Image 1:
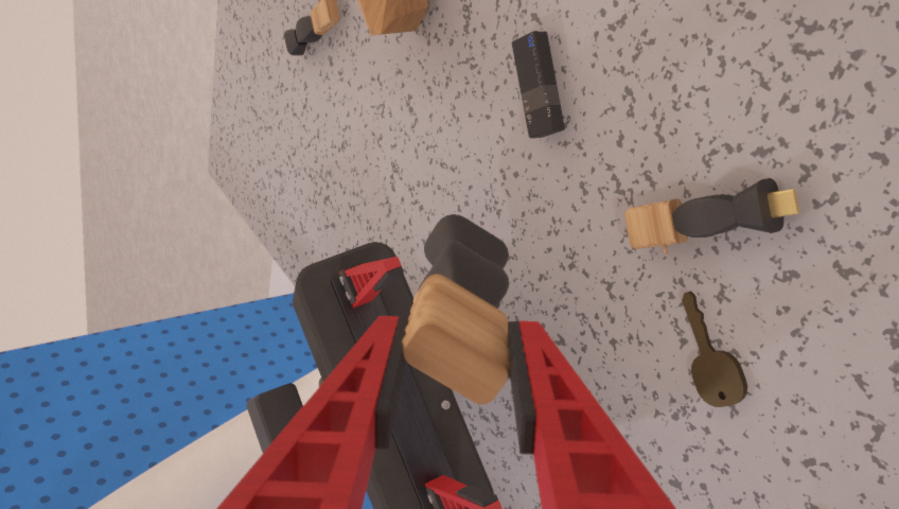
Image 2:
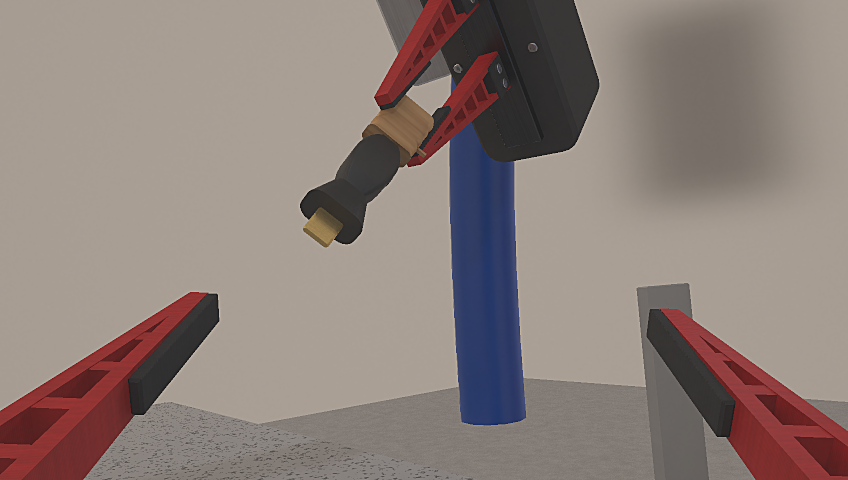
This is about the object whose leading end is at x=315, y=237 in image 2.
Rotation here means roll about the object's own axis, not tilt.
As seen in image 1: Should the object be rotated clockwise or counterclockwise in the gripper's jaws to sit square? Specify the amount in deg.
30° counterclockwise
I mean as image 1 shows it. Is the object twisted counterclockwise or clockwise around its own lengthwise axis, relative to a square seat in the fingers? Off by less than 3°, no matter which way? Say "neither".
clockwise
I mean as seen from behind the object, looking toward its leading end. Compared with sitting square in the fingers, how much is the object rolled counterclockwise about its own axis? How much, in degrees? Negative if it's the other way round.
-30
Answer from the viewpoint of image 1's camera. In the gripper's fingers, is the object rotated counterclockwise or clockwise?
clockwise
